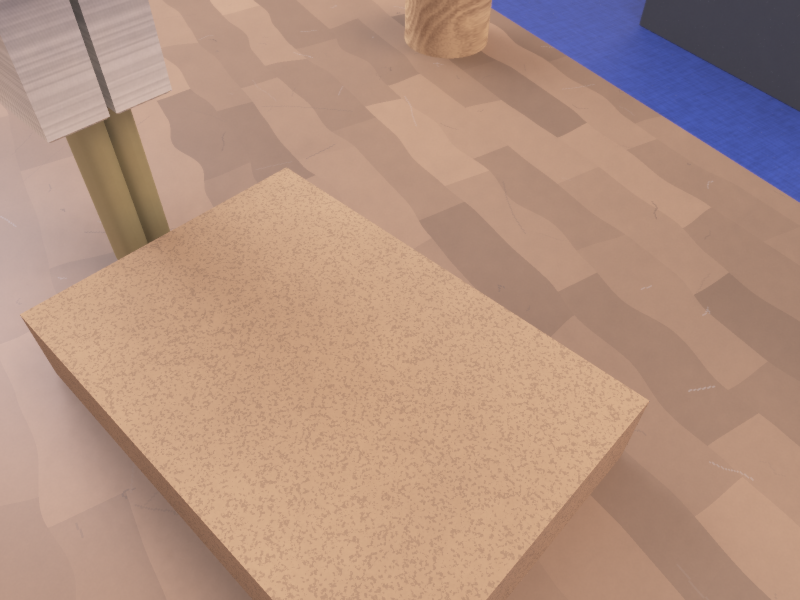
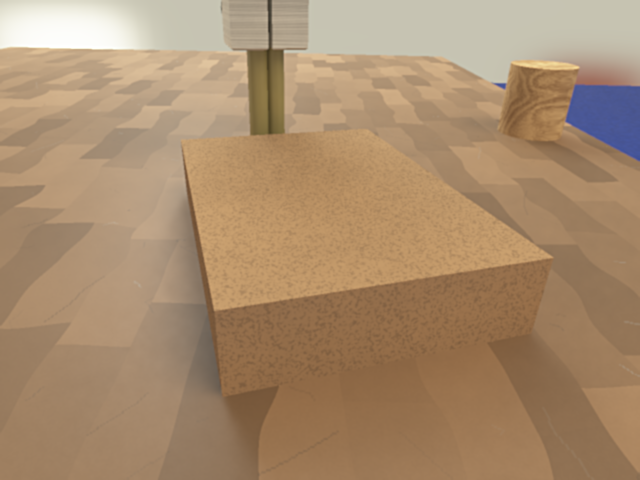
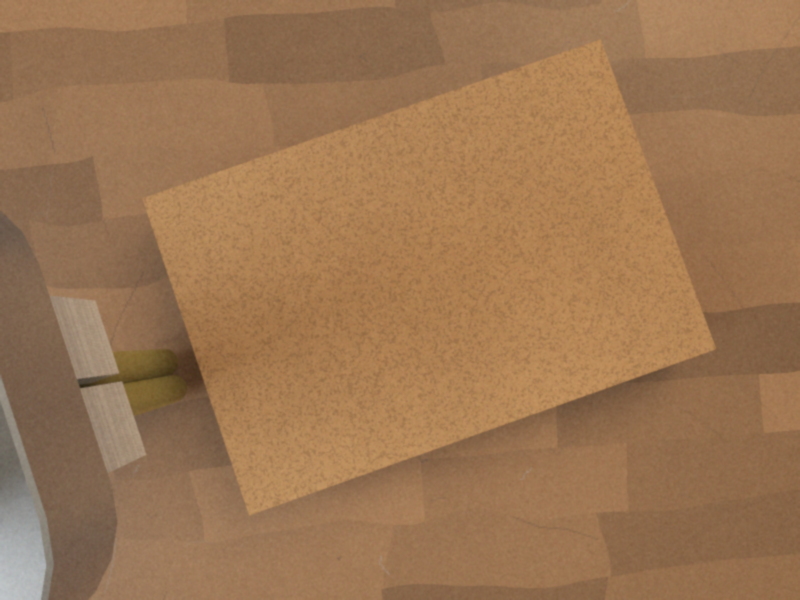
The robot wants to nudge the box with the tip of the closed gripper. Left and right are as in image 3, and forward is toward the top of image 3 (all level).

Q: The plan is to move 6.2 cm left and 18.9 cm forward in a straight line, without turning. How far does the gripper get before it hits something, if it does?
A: All the way
